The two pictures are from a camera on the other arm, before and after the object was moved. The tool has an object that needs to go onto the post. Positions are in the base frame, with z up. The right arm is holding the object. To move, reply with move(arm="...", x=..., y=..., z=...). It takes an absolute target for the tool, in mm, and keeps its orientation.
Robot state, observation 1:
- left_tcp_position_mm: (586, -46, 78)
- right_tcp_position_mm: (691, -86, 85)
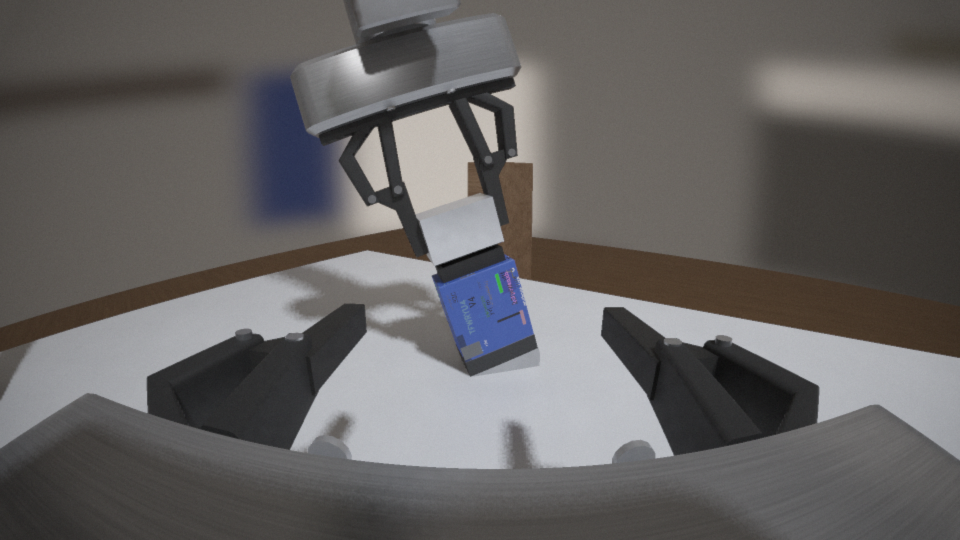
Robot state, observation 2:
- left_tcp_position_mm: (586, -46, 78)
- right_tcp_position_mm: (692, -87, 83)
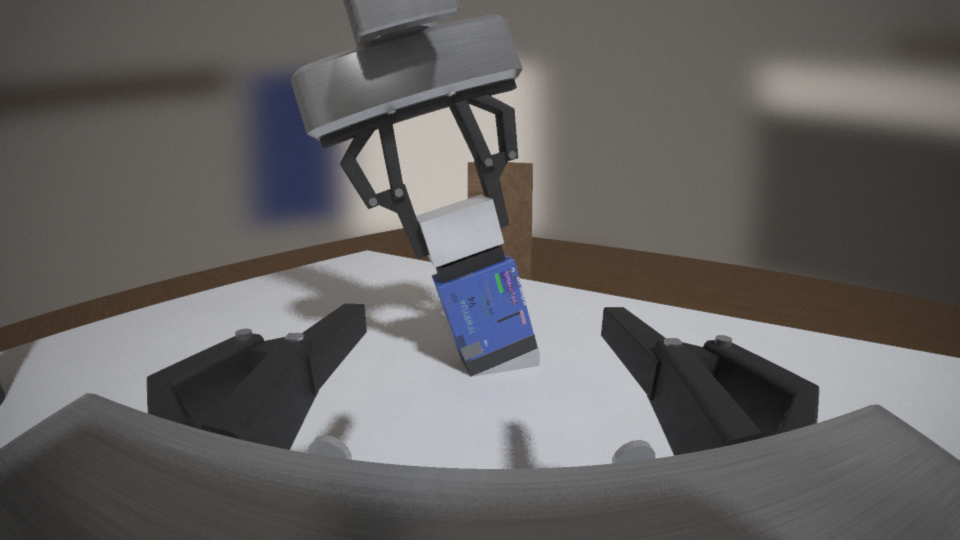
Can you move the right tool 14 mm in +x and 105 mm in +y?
move(arm="right", x=706, y=18, z=83)
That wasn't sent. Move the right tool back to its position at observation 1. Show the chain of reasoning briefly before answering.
Now at (692, -87, 83)
Move by (-1, 1, 2)
x: 692 - 1 = 691
y: -87 + 1 = -86
z: 83 + 2 = 85
Answer: move(arm="right", x=691, y=-86, z=85)
